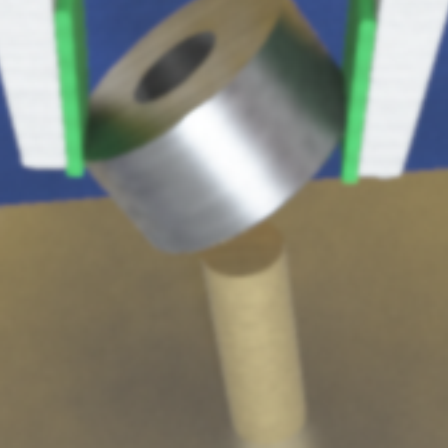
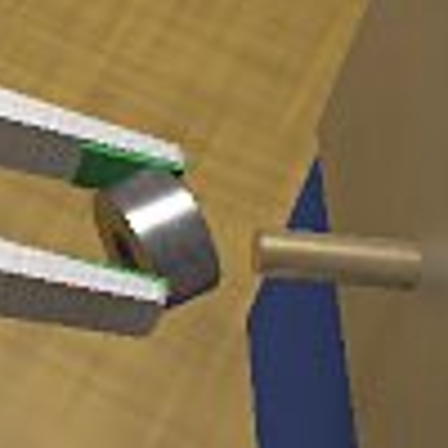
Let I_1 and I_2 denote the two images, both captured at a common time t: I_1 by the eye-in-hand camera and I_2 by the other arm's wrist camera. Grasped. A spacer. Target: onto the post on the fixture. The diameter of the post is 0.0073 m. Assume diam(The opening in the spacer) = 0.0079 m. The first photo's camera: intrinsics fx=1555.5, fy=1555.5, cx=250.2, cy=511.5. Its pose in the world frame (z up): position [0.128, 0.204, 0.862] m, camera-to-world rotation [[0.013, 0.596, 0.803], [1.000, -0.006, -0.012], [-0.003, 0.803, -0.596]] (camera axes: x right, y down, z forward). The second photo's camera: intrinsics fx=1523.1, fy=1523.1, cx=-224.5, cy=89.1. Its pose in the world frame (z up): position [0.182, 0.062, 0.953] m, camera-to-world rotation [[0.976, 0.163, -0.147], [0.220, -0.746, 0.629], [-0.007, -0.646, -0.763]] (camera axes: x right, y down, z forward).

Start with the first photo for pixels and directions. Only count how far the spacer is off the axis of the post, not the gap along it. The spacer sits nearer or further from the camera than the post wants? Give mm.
Nearer, 2.1 mm.
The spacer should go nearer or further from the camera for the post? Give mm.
Further, 2.1 mm.
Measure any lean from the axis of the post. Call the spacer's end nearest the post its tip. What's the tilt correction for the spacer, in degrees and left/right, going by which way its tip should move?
27° left
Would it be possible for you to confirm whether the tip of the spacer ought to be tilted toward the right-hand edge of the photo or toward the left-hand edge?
It ought to be tilted toward the left-hand edge.
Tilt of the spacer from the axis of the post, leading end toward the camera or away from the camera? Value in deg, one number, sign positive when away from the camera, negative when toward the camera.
-14
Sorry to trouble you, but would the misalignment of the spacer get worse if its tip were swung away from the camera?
No
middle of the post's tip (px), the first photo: (242, 247)
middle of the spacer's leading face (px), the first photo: (249, 162)
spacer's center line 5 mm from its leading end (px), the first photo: (212, 115)
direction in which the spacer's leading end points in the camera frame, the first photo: [0.57, 0.61, 0.55]
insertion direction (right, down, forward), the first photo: [0.11, 0.59, 0.80]
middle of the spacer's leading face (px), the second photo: (184, 226)
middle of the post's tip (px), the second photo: (256, 251)
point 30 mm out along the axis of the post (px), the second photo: (52, 231)
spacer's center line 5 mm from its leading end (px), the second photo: (154, 240)
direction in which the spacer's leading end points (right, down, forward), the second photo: [0.91, -0.39, 0.11]
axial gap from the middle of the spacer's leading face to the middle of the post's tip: 10.8 mm
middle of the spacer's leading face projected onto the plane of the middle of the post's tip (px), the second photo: (258, 233)
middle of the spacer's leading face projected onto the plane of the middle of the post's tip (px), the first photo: (263, 261)
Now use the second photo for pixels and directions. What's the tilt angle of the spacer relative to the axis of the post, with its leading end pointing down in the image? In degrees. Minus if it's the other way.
-29
